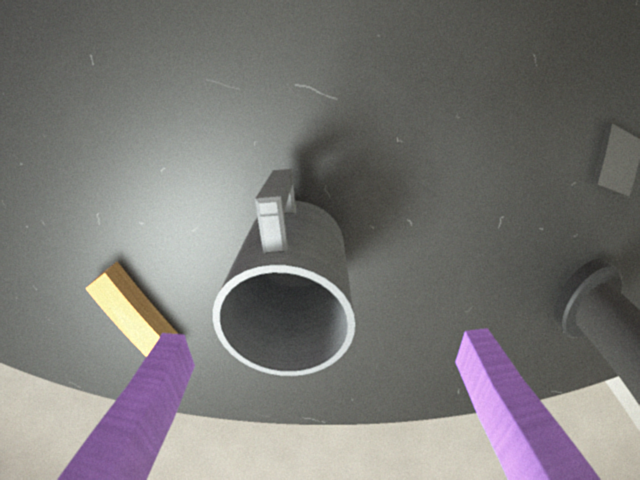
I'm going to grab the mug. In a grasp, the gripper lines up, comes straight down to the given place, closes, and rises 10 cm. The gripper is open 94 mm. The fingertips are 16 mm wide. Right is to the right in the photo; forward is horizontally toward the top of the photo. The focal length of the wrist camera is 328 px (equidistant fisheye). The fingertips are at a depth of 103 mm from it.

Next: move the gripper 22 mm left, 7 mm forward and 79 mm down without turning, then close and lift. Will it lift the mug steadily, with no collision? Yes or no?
Yes

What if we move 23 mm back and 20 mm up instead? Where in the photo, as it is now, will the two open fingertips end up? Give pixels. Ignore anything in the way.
(190, 433) and (459, 430)

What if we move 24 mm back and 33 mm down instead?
(223, 341) and (425, 338)

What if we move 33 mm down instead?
(214, 299) and (434, 296)

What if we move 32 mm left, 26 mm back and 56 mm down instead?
(179, 311) and (353, 313)
